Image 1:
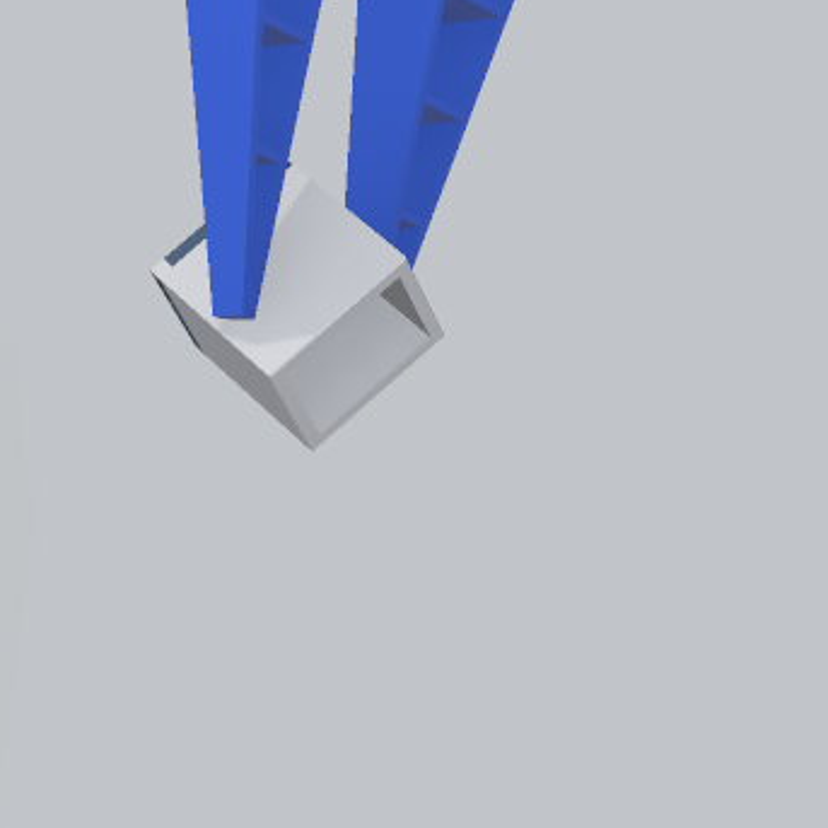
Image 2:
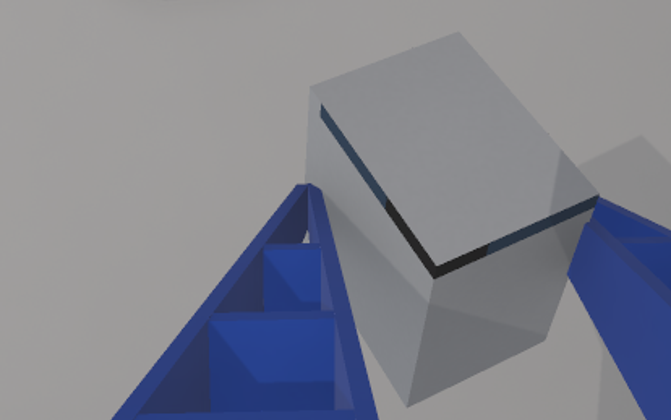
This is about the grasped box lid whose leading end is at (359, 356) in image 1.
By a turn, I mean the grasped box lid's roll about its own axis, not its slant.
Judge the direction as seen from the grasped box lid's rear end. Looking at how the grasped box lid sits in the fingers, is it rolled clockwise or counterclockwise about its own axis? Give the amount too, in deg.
counterclockwise, 25°

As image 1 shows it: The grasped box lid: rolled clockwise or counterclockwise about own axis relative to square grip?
clockwise

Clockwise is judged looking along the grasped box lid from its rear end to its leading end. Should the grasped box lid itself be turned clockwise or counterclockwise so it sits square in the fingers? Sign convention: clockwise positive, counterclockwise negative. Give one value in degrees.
25

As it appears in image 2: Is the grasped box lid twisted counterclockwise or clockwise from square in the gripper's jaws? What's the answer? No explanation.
counterclockwise
